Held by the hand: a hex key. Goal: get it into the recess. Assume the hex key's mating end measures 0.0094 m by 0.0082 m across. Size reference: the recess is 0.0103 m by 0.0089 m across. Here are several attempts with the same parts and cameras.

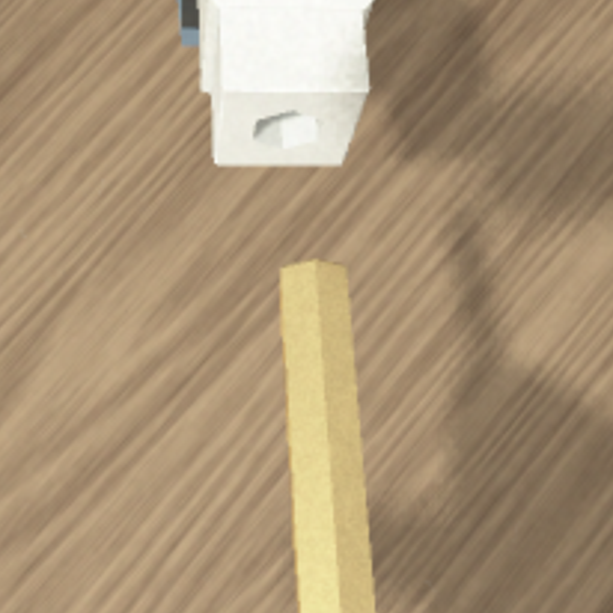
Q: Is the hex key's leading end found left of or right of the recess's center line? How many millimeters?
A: Right, 2 mm

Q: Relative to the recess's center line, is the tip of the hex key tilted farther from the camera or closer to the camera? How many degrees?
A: 0 degrees

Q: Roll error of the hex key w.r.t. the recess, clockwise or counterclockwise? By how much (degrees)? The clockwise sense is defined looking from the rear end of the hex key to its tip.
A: Counterclockwise, 4 degrees

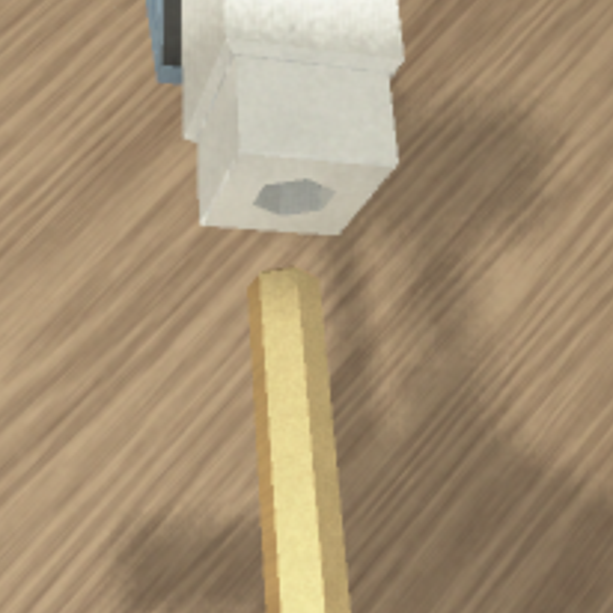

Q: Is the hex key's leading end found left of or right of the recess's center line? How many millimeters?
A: Left, 2 mm

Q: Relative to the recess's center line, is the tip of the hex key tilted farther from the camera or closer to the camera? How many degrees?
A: Farther, 3 degrees

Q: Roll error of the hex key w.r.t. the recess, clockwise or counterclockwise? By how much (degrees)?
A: Clockwise, 4 degrees

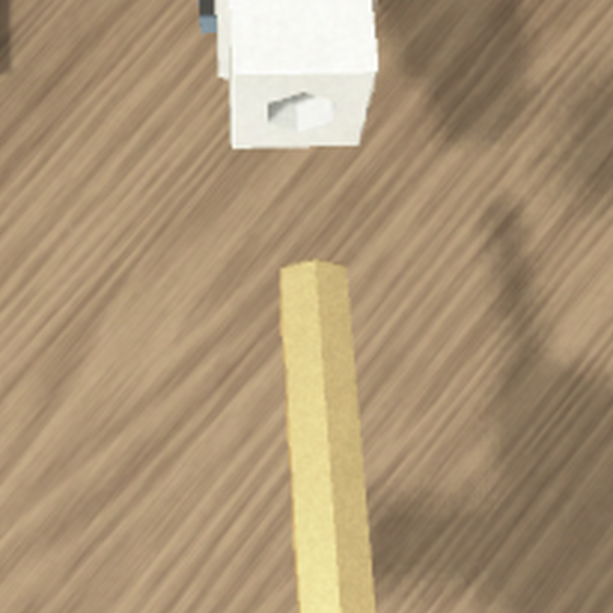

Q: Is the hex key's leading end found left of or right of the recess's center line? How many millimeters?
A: 0 mm

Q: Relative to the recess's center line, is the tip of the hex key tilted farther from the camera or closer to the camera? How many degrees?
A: 0 degrees

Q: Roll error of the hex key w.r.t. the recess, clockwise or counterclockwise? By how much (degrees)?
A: 0 degrees

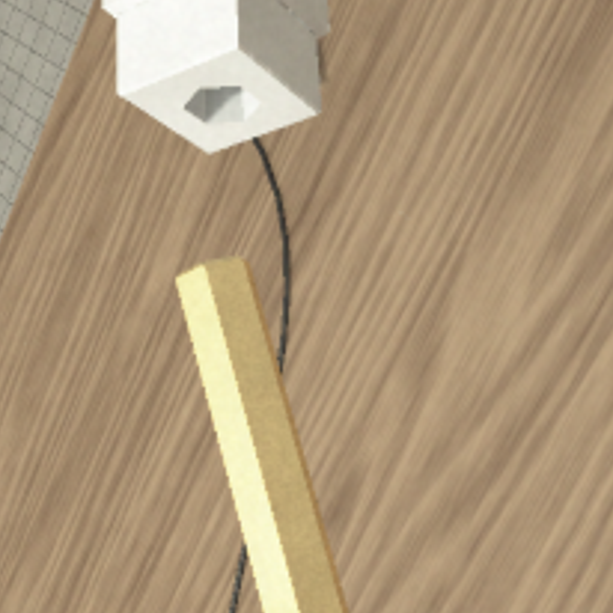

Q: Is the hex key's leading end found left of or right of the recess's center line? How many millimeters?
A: Left, 2 mm

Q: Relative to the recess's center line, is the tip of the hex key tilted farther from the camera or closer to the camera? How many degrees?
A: Closer, 10 degrees

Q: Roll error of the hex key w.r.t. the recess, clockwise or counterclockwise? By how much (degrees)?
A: Clockwise, 20 degrees

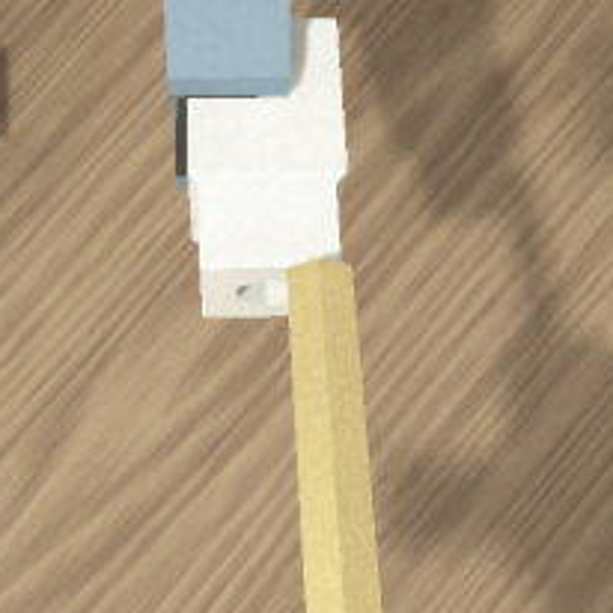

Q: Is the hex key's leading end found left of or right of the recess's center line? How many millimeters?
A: Right, 7 mm

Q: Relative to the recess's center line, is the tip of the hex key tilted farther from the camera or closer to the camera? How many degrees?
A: 0 degrees

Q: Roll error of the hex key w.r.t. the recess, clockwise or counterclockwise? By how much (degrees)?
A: Counterclockwise, 6 degrees
